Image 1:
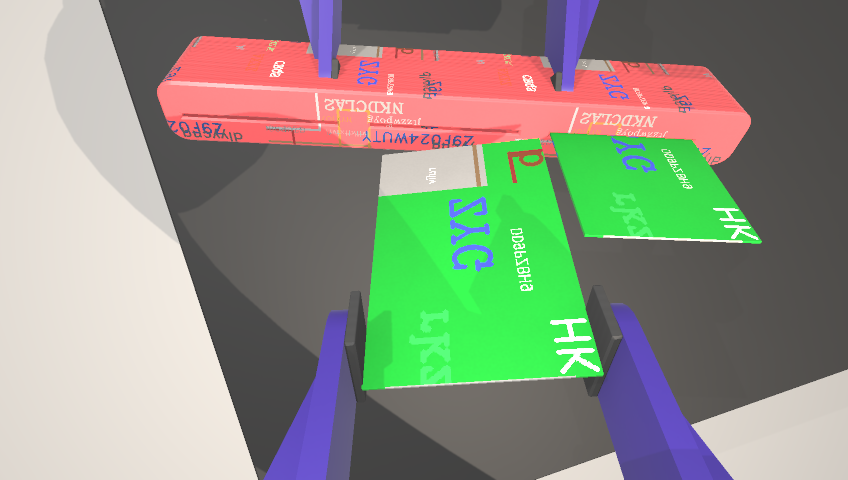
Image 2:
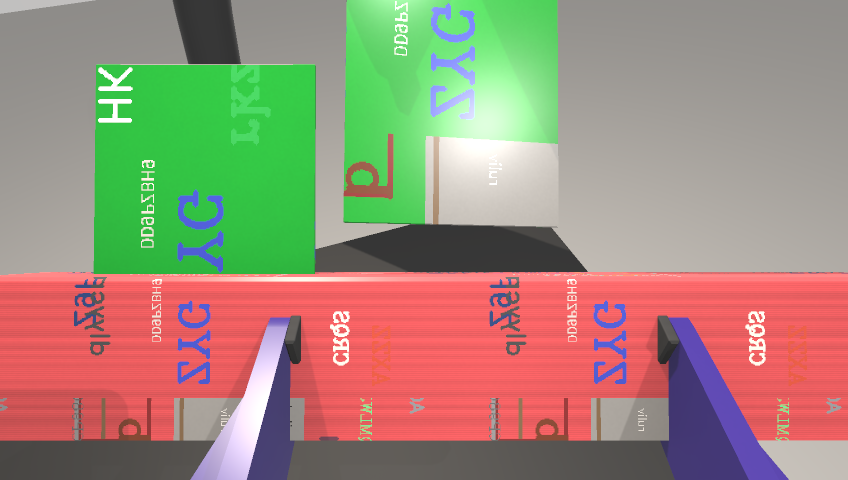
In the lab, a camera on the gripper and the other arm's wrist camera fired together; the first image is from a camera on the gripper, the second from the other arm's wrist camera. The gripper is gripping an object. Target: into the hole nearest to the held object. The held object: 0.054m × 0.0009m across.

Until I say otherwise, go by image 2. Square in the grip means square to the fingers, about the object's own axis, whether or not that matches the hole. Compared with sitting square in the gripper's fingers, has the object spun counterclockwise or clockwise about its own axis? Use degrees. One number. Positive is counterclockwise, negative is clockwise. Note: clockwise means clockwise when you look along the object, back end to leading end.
7
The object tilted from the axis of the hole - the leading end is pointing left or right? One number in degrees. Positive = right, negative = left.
0
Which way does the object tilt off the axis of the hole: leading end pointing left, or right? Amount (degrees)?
0 degrees
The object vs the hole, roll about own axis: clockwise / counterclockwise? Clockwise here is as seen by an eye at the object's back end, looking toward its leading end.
Counterclockwise
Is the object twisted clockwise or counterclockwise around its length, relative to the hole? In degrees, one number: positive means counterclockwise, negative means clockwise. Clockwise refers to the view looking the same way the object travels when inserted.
11
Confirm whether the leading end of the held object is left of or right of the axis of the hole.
Left
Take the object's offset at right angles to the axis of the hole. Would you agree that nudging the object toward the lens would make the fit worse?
Yes
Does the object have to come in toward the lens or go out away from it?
out
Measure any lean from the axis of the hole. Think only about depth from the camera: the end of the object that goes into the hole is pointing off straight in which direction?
Toward the camera
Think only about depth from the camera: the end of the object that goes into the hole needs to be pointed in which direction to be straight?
Away from the camera
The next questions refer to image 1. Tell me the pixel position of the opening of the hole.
(445, 129)
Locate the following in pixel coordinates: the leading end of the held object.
(459, 147)
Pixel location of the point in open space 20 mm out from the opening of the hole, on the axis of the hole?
(447, 163)
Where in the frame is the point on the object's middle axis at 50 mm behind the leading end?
(469, 259)
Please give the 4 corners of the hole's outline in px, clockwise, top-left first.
(372, 124), (516, 131), (515, 134), (372, 127)
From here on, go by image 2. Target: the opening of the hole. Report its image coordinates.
(473, 273)
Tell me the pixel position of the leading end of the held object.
(455, 225)
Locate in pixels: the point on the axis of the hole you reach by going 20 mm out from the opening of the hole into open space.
(473, 192)
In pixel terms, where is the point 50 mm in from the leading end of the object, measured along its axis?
(456, 24)
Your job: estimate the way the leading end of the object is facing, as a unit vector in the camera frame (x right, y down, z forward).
[-0.01, 1.00, -0.04]
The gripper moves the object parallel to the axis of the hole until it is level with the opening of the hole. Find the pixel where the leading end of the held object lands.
(455, 274)
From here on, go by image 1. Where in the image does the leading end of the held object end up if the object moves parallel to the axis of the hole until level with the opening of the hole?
(457, 127)
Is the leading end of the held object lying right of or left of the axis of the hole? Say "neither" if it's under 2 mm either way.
Right
